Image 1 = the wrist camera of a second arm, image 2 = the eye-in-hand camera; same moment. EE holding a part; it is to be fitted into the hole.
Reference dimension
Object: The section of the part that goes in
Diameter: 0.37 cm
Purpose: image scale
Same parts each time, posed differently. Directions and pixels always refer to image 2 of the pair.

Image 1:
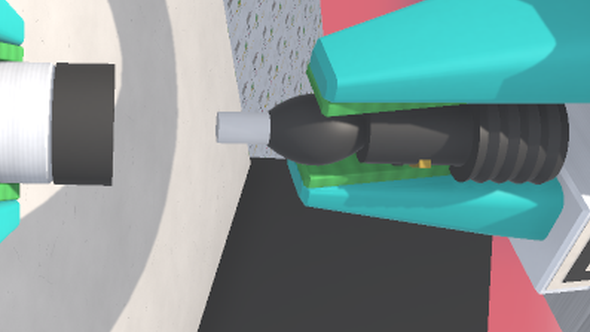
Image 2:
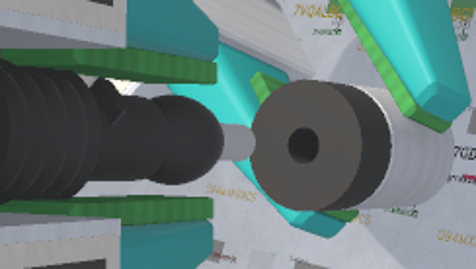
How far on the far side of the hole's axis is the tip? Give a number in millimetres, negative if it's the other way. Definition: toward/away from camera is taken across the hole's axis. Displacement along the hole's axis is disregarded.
0.0

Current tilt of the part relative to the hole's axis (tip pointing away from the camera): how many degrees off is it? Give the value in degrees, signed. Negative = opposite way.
0
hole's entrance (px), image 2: [303, 145]

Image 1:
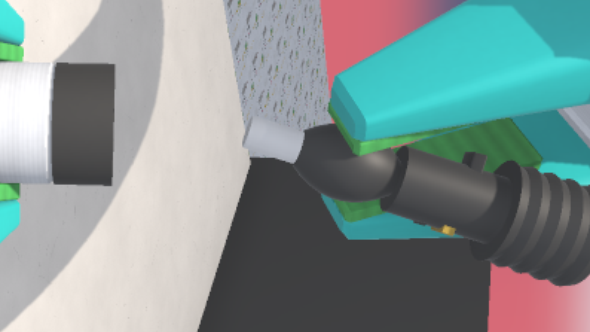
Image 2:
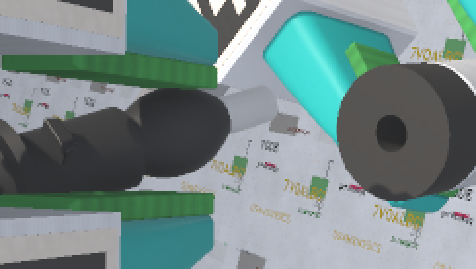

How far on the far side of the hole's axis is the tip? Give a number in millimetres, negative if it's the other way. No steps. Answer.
3.9

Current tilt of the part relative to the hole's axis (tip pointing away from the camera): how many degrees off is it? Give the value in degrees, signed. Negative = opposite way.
-14
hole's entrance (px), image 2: [391, 133]

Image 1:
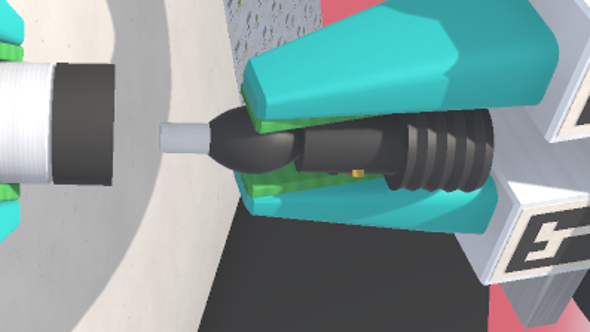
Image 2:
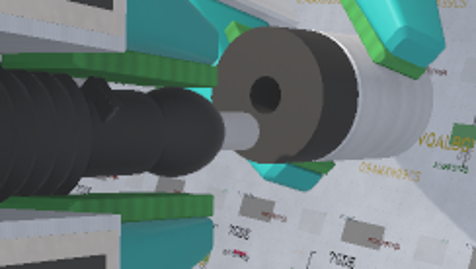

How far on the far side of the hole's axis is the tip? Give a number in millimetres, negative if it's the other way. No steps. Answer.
-1.6

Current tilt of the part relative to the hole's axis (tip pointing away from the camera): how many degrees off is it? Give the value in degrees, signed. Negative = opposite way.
0
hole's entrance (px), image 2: [265, 95]

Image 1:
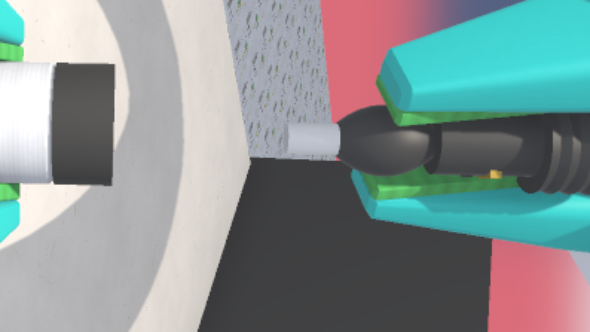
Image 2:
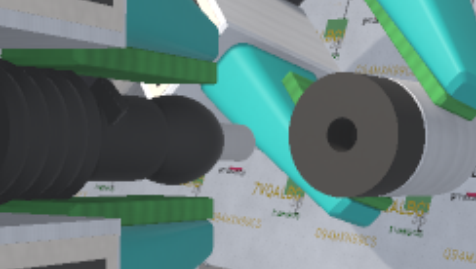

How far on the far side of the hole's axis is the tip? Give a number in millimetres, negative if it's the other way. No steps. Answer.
0.1

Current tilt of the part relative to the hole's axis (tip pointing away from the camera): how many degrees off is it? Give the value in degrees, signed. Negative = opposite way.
0
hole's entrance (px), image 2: [341, 134]

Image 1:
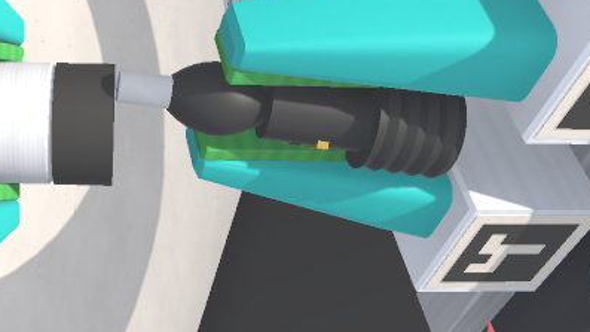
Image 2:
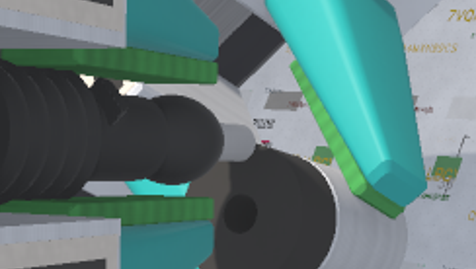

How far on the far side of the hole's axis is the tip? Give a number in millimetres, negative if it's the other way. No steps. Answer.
1.9
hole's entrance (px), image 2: [240, 213]

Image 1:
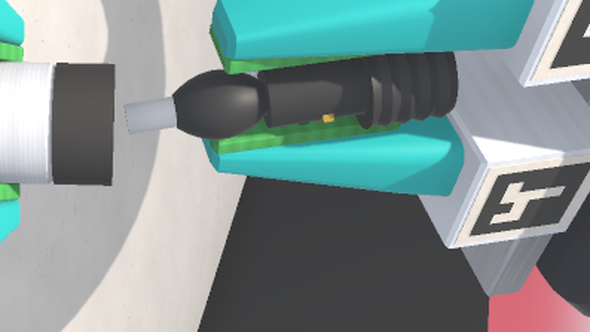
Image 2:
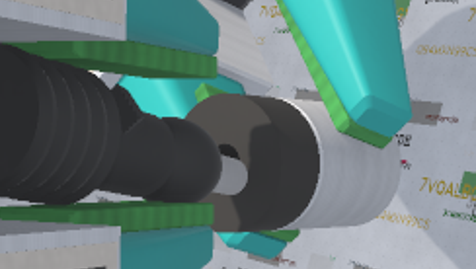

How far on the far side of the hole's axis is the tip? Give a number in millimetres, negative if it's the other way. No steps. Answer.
-2.2

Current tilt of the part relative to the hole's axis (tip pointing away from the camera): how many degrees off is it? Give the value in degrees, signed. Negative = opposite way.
8
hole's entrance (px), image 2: [224, 163]
